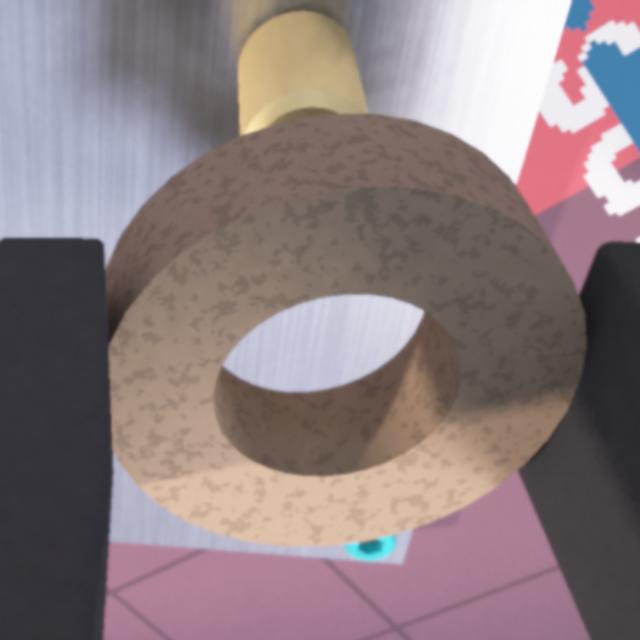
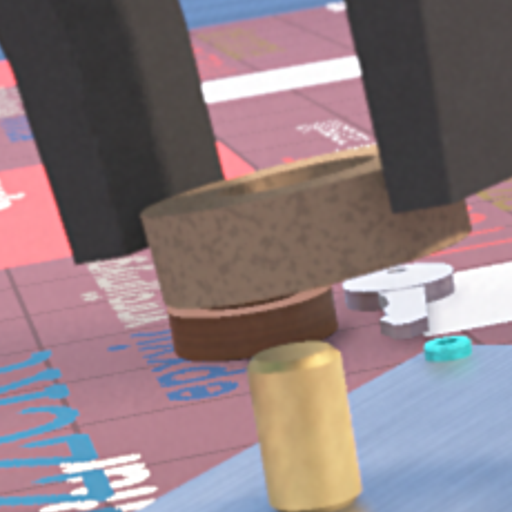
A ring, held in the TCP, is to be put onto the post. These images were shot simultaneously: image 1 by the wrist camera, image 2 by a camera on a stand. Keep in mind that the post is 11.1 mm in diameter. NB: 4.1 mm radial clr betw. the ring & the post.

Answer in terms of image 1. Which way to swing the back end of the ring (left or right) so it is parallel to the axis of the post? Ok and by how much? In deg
Left, 5°
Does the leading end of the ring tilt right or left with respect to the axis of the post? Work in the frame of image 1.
Left
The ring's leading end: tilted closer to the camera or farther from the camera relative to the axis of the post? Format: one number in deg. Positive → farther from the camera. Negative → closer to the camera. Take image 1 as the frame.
-2
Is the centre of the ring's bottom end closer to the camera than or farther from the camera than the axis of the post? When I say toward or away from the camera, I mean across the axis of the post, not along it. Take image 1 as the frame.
Farther
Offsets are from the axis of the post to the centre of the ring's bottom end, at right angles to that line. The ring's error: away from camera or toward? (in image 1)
Away from the camera.
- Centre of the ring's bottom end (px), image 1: (312, 308)
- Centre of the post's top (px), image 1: (307, 155)
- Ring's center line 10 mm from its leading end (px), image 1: (333, 384)
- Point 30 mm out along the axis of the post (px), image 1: (335, 380)
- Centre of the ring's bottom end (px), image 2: (318, 266)
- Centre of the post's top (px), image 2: (291, 352)
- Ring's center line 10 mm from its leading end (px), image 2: (298, 183)
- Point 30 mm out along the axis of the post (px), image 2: (249, 93)
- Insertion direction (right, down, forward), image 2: [0.15, 0.94, 0.30]
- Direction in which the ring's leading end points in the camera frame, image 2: [0.23, 0.94, 0.25]
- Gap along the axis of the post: 8 mm
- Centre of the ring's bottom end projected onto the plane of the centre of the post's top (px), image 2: (328, 328)
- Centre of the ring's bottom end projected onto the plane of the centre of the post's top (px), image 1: (307, 260)
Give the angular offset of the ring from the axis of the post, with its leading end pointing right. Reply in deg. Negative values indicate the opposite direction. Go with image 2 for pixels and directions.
+5
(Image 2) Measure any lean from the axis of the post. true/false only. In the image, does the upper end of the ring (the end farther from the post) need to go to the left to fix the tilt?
false
